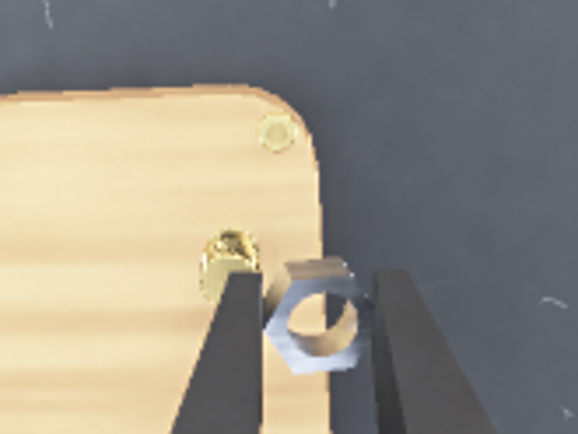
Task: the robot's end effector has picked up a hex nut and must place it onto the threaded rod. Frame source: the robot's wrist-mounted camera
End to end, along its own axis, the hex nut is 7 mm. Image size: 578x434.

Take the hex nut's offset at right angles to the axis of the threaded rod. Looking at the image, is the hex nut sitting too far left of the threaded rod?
No

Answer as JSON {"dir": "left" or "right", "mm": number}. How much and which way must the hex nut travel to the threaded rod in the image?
{"dir": "left", "mm": 10.9}

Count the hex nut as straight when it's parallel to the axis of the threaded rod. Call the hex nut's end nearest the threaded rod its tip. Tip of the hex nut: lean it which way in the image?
Right

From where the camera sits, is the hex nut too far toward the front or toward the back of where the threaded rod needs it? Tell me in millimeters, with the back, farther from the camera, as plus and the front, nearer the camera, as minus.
+1.0 mm

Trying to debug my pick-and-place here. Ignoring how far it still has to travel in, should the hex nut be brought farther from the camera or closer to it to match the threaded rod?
Closer

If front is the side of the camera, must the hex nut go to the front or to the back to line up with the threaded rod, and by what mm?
To the front, 1.0 mm.
